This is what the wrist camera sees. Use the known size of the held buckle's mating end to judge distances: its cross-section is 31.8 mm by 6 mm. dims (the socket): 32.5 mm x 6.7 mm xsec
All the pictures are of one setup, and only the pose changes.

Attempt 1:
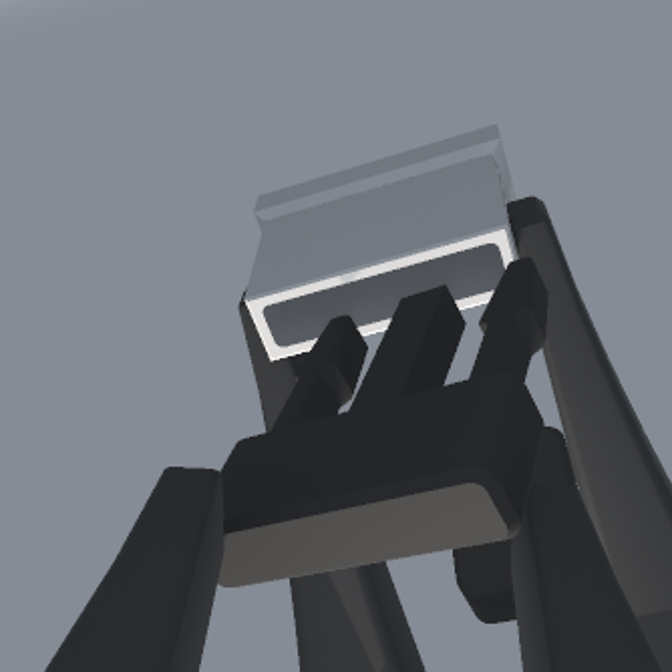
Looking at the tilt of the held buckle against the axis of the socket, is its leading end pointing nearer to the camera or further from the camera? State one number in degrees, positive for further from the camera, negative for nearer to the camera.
-6
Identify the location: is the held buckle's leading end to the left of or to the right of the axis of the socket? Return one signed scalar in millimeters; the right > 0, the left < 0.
7
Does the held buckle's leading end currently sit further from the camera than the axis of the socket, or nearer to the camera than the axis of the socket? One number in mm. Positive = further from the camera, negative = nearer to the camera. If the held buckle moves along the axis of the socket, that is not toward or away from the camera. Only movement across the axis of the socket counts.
-2
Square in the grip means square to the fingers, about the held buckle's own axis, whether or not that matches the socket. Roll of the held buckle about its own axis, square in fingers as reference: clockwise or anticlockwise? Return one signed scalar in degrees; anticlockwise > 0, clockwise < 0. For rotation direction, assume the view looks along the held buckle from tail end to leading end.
30
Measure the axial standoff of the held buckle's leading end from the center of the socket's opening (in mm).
7

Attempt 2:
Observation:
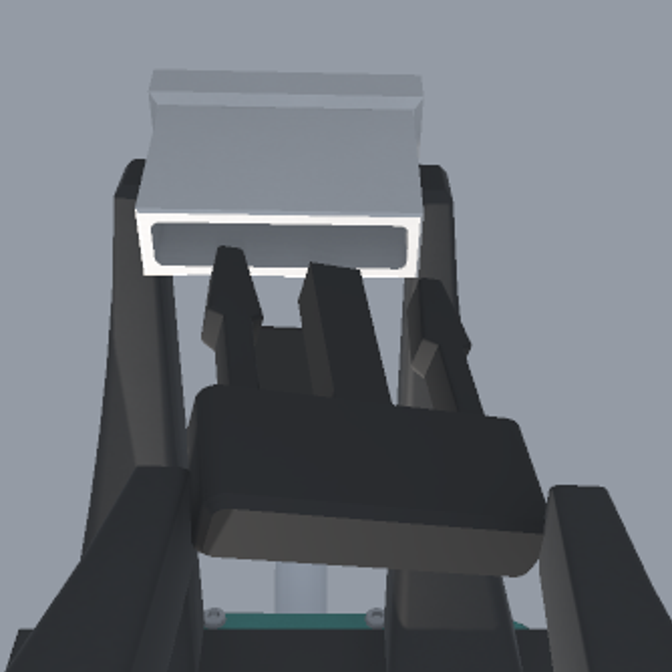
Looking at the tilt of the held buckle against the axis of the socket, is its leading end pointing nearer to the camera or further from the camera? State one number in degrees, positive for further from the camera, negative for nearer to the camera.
0
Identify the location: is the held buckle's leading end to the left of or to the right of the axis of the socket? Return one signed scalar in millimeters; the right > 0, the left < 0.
6
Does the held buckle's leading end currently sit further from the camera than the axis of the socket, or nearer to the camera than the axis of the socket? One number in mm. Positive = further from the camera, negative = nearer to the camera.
0
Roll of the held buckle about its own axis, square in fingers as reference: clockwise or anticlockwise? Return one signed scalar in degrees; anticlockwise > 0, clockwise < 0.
-15
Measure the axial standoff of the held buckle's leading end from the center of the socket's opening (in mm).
7

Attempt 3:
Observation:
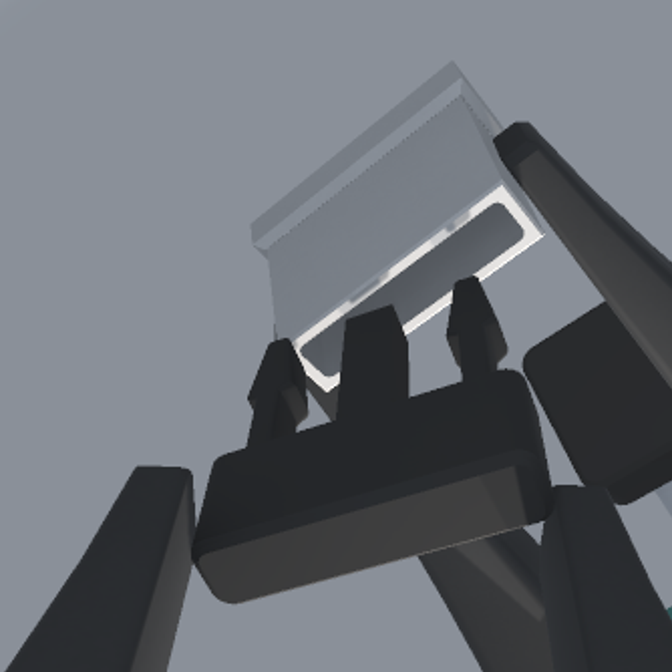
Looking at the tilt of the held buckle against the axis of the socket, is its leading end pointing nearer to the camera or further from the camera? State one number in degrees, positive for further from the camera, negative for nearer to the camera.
7
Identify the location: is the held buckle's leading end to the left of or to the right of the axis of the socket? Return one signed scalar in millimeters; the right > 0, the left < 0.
-5
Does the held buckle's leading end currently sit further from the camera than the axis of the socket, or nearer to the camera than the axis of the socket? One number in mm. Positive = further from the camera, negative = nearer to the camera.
3
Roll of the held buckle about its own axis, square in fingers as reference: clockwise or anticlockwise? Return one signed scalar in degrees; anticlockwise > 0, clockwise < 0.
23
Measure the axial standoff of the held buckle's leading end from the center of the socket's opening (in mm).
2
